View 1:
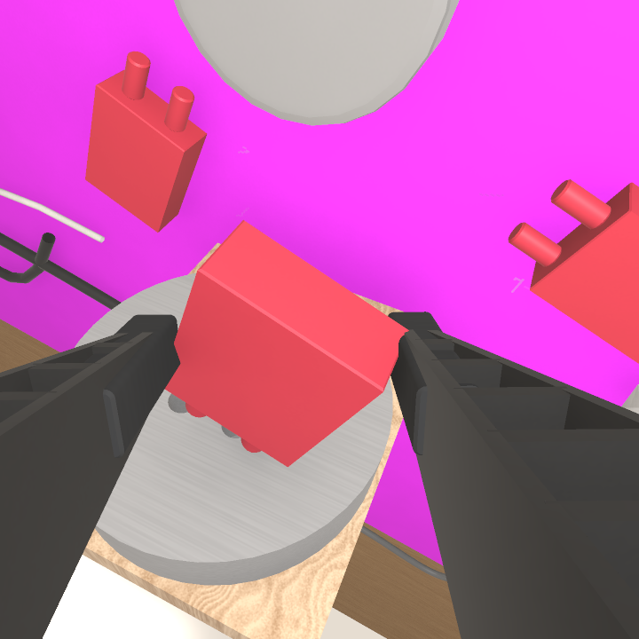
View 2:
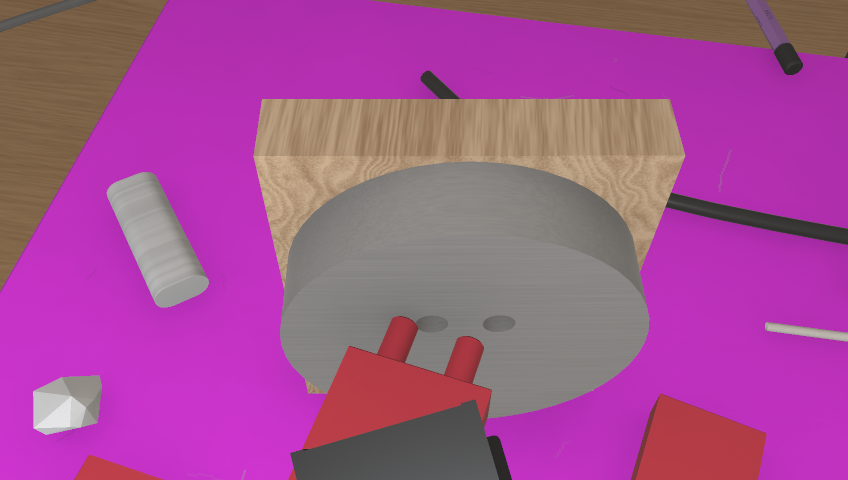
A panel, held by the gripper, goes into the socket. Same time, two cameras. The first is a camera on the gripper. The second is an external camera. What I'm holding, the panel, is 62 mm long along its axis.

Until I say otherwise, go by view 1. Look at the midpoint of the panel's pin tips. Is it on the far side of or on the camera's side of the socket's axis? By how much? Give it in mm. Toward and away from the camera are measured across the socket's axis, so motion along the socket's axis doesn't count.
camera's side, 7 mm

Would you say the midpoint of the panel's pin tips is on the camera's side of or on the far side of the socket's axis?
camera's side

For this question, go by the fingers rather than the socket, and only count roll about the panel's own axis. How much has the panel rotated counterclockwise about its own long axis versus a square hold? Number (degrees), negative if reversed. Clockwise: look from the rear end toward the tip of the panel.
-26

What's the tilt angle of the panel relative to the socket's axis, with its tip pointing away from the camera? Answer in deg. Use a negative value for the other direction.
+13

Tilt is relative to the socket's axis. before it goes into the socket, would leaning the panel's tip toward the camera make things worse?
no

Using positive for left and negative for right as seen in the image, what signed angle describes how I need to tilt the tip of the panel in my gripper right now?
-15°
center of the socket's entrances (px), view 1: (209, 412)
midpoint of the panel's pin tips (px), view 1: (226, 422)
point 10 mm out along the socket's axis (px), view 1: (206, 392)
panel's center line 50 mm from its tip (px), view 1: (288, 334)
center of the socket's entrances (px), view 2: (465, 324)
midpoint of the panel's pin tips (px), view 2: (438, 332)
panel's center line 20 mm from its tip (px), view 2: (411, 402)
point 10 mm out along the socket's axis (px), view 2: (467, 358)
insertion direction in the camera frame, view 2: [-0.02, -0.80, 0.60]
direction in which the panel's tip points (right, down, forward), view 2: [0.32, -0.75, 0.57]
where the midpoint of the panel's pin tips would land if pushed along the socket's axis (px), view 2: (437, 318)
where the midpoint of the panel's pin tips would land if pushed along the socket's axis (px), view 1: (227, 430)

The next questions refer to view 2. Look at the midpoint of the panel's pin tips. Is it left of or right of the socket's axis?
left

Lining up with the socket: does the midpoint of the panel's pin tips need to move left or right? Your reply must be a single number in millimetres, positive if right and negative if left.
+7
